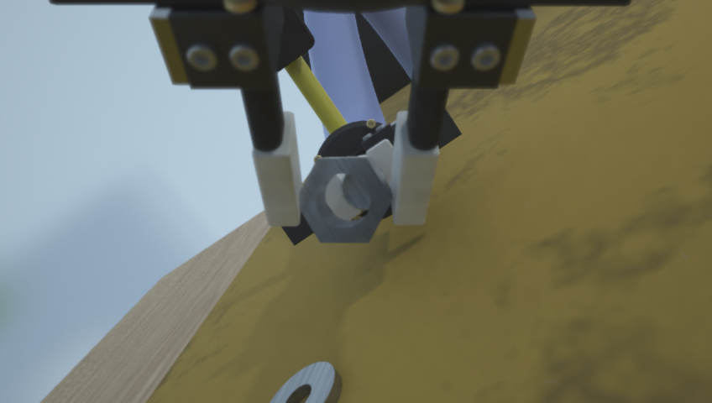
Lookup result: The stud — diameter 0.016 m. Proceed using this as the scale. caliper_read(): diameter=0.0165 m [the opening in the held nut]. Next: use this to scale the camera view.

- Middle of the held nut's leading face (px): [349, 195]
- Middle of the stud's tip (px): [364, 187]
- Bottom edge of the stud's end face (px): [363, 208]
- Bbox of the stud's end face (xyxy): [342, 165, 385, 208]
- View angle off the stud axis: 5 degrees
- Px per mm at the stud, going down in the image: 3.0
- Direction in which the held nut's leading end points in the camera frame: [0.13, -0.11, 0.98]
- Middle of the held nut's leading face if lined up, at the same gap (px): [363, 187]
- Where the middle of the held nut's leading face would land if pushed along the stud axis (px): [350, 195]

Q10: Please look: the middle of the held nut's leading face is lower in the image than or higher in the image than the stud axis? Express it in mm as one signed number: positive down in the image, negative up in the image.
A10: 3

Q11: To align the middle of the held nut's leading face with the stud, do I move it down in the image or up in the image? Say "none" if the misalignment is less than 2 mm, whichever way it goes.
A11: Up

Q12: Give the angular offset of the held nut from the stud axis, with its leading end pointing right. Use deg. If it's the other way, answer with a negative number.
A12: 7

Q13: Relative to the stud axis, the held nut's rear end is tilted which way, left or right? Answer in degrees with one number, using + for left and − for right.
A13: 7
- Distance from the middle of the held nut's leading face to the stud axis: 5 mm
